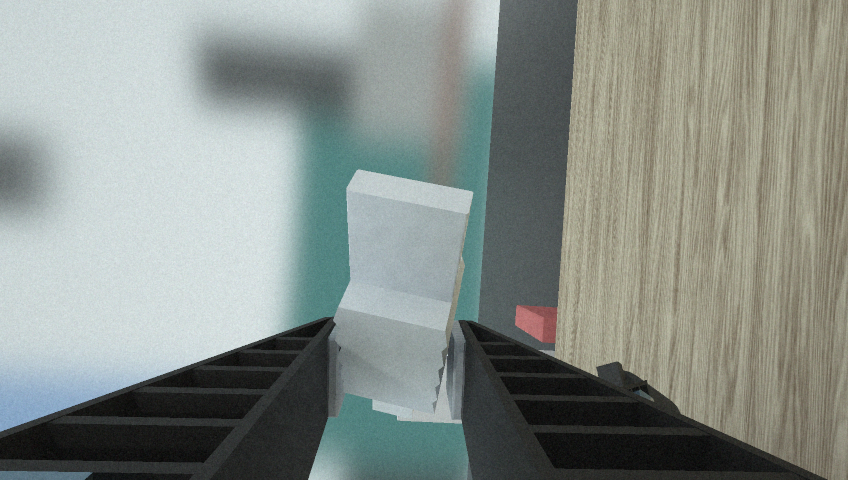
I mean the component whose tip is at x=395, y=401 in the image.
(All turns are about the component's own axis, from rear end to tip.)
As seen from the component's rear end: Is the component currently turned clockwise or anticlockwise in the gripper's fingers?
clockwise

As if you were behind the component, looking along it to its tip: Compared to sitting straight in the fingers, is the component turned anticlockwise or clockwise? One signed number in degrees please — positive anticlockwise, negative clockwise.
-12

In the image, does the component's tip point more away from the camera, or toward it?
away

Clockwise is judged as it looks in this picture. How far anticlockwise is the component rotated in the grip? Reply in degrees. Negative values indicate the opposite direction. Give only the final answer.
-12
